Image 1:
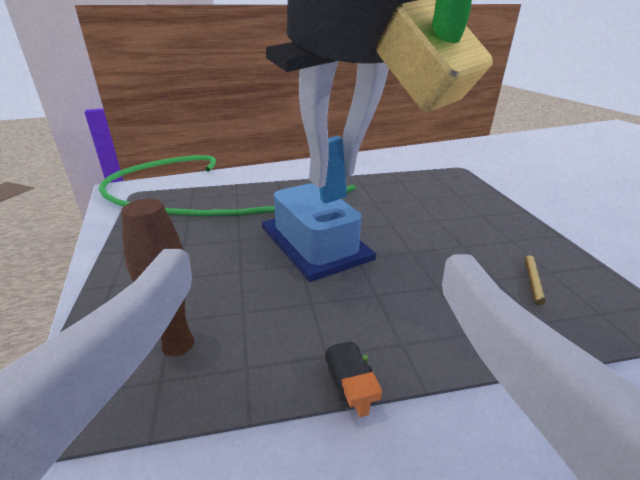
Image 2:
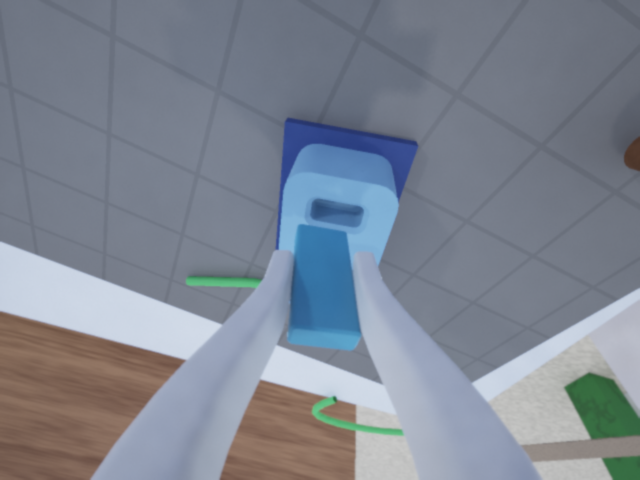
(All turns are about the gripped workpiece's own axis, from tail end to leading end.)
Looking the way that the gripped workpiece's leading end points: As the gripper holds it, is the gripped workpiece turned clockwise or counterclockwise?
Clockwise
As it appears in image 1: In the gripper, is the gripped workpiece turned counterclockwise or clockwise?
Clockwise
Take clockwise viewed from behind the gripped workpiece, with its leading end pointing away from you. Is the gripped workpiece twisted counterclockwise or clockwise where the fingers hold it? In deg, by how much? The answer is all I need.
Clockwise, 12 degrees
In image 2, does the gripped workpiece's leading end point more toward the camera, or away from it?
Away
